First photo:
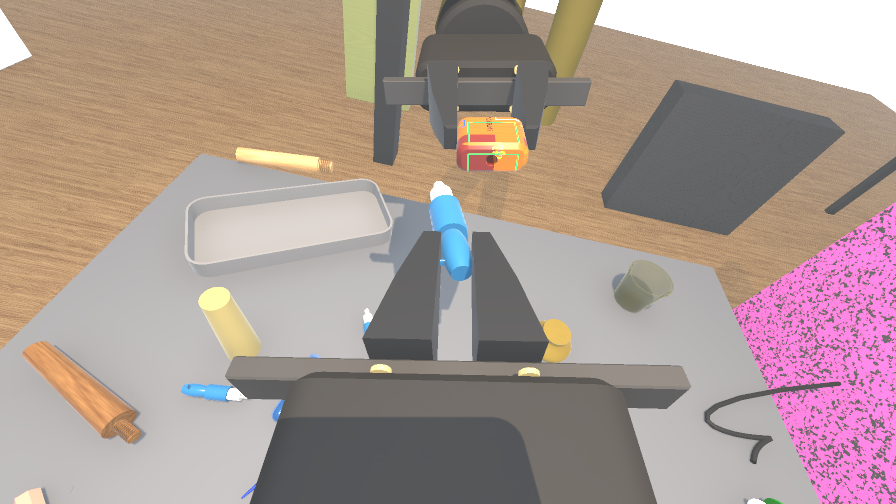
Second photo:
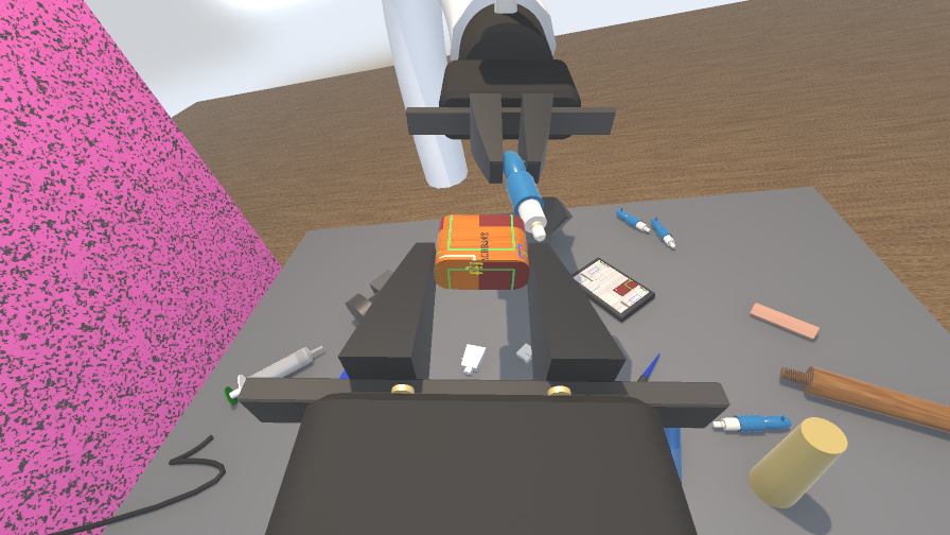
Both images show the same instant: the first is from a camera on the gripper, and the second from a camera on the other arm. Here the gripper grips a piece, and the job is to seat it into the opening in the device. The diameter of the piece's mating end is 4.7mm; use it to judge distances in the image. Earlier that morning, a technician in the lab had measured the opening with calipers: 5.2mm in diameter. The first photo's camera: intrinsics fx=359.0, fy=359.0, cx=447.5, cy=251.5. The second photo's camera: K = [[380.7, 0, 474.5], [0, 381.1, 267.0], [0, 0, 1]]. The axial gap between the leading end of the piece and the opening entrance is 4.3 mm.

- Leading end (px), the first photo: (438, 184)
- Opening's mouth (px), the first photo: (491, 160)
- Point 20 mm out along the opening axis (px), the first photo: (494, 188)
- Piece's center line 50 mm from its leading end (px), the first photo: (458, 263)
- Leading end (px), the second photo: (540, 238)
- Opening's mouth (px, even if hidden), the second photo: (482, 226)
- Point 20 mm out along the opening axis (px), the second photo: (482, 194)
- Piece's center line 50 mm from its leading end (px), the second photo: (511, 162)
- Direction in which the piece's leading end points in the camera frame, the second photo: [0.17, 0.76, -0.63]
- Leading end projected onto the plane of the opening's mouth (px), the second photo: (542, 245)
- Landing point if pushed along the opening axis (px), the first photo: (438, 178)
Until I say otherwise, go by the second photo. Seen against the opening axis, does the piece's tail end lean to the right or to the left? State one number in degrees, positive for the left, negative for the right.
+10
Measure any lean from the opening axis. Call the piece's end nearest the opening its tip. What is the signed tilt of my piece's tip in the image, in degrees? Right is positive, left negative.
10°
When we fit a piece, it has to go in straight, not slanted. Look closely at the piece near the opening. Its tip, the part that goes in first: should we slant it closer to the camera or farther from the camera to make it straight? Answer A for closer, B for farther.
A
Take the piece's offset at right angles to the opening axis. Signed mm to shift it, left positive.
21.3 mm
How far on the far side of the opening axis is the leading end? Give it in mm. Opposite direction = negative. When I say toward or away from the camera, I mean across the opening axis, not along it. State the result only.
+12.1
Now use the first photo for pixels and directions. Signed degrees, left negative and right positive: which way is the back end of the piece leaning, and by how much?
+11°
